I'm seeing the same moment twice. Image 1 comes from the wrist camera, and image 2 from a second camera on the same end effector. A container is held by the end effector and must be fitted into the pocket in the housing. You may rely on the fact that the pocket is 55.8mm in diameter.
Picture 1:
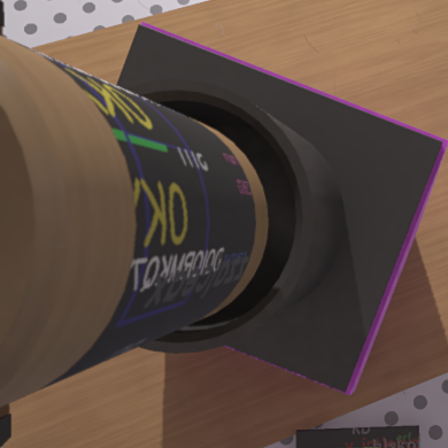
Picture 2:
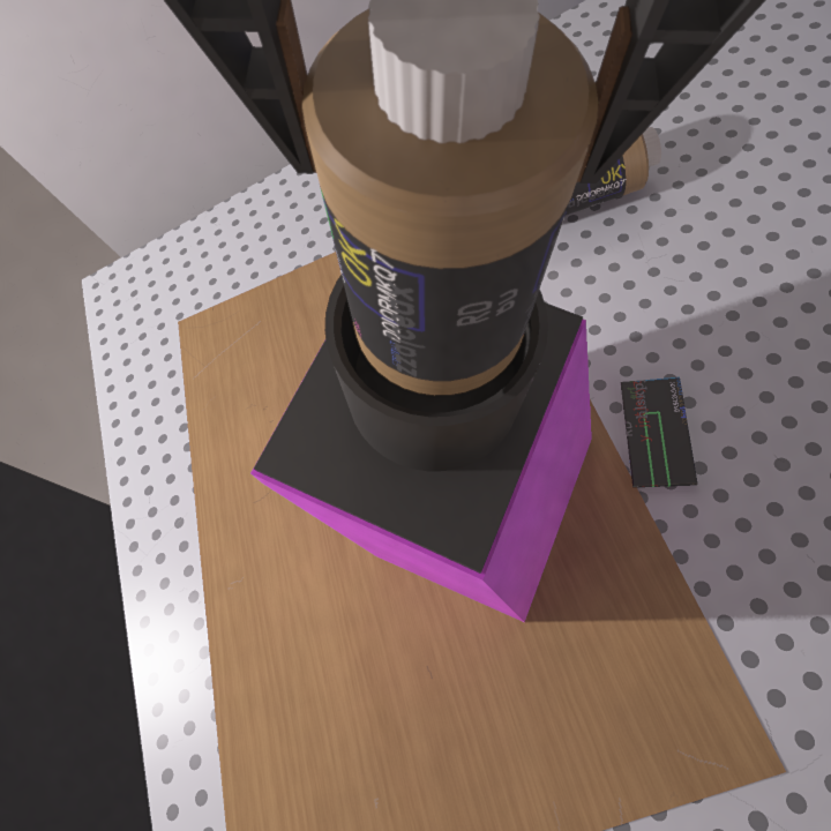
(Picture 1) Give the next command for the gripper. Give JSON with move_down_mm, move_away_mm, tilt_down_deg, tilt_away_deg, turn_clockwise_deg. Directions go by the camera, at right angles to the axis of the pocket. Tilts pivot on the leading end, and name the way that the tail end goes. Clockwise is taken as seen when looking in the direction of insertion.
{"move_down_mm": -1.0, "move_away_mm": -1.1, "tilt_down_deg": 0, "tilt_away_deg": 0, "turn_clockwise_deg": 0}
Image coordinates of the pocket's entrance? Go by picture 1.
[176, 217]
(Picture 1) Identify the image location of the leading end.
[167, 221]
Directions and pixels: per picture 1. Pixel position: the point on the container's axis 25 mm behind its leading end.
[108, 221]
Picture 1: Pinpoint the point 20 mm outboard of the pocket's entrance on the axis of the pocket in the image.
[133, 216]
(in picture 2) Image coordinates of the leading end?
[439, 319]
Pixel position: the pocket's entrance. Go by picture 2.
[436, 319]
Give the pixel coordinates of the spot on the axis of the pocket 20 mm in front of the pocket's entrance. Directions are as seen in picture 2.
[437, 282]
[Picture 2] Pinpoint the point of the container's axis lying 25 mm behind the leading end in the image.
[441, 270]
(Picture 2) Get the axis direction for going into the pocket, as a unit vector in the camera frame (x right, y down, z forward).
[0.01, 0.34, 0.94]
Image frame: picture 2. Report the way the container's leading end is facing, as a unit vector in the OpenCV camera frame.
[0.01, 0.34, 0.94]
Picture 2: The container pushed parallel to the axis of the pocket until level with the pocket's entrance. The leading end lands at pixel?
[439, 323]
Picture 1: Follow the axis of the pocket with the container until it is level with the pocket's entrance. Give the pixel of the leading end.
[172, 221]
